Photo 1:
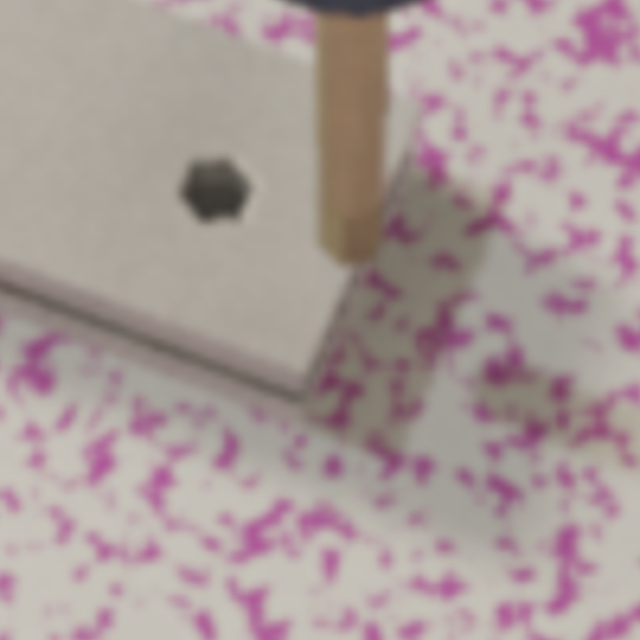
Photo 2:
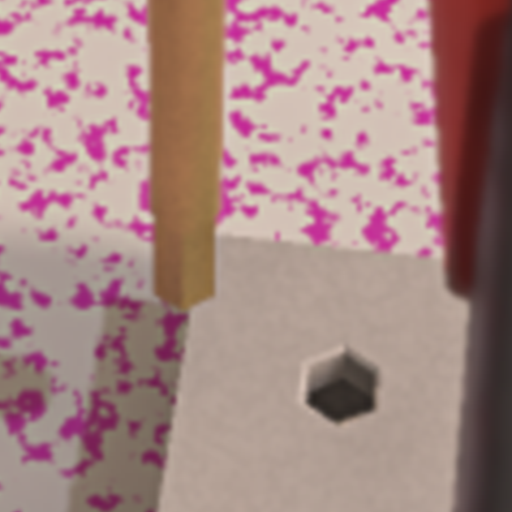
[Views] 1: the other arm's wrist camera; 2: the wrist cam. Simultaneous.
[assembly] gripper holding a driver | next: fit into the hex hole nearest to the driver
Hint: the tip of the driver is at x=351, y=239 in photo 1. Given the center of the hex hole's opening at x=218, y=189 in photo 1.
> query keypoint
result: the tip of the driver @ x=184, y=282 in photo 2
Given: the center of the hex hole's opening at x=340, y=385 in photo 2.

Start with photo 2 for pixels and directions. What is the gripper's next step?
Turn the driver 7 degrees clockwise, as seen from its back end. Shift the driver 11.7 mm to the right and 4.8 mm nearer to the camera. Then slide it straight in.

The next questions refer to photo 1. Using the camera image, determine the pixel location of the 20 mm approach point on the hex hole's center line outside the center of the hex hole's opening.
x=222, y=71

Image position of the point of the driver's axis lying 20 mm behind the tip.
x=351, y=125

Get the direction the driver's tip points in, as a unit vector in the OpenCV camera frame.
[0.00, 0.46, 0.89]

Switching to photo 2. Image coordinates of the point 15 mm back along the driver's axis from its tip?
x=185, y=161

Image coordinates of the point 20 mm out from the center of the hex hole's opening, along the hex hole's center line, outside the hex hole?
x=343, y=235

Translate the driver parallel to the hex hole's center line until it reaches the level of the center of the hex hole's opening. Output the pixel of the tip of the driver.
x=186, y=331

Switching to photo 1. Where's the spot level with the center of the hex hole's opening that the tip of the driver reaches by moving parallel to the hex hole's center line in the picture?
x=347, y=276
